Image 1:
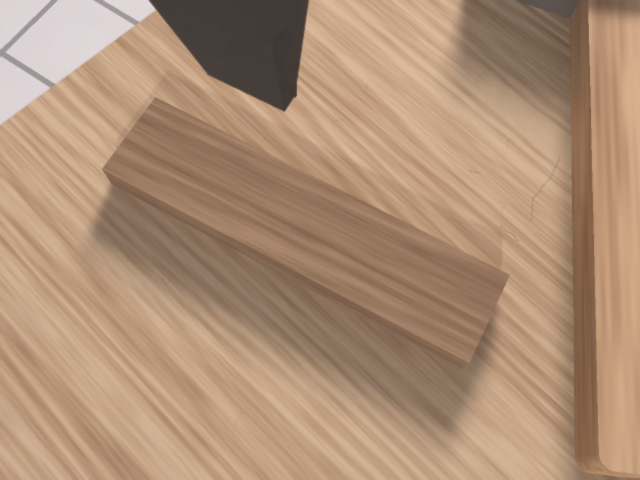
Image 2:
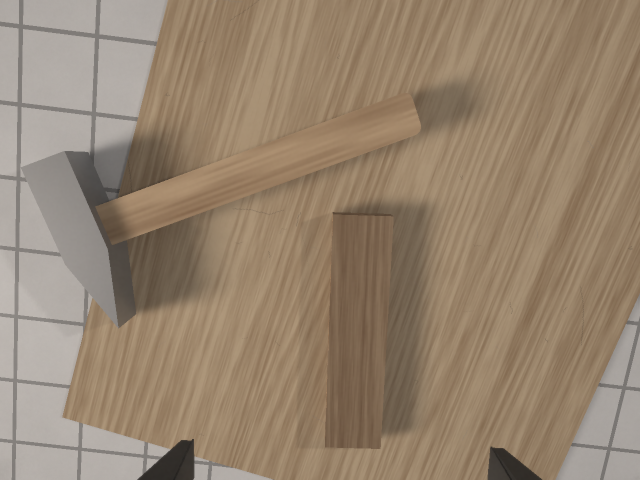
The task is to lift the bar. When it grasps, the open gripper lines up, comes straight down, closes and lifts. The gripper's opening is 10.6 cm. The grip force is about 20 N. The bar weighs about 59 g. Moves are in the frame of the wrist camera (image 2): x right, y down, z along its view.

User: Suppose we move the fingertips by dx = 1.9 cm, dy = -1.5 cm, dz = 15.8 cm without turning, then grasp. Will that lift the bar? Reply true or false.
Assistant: true
